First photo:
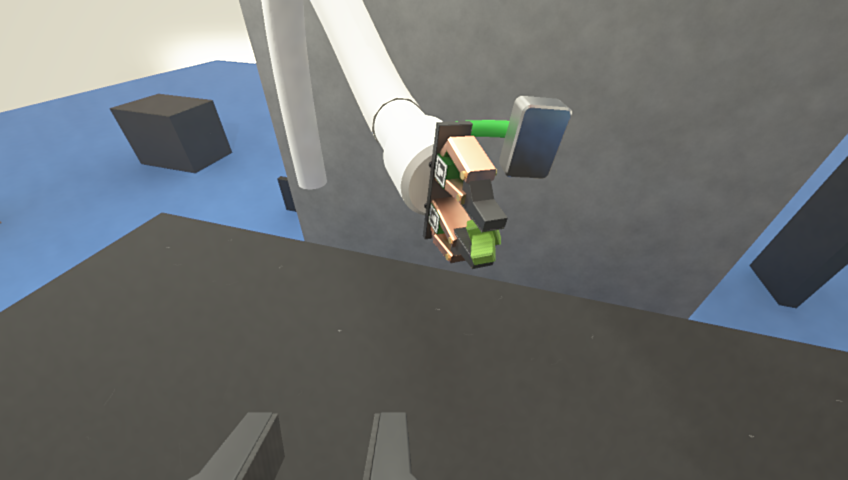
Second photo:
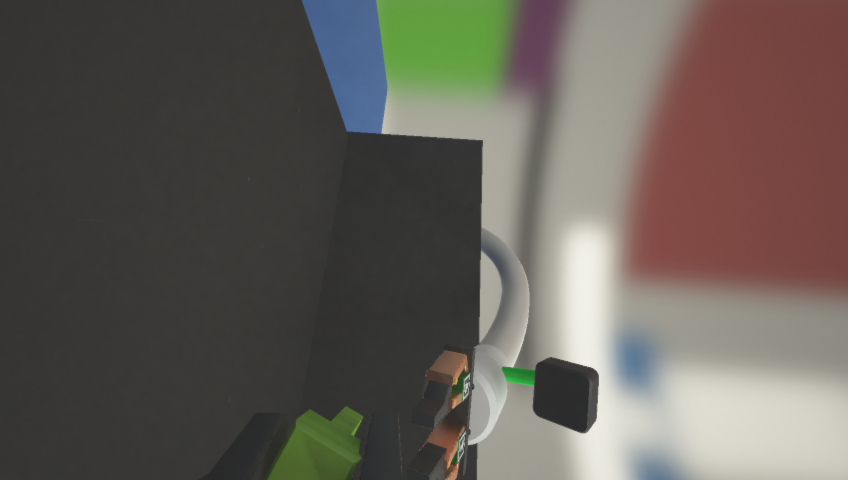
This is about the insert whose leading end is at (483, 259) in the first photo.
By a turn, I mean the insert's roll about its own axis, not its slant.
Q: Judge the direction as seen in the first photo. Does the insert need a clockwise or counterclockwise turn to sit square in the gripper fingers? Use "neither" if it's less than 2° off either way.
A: clockwise
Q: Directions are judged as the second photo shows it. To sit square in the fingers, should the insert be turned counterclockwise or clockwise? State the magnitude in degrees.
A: 27° counterclockwise
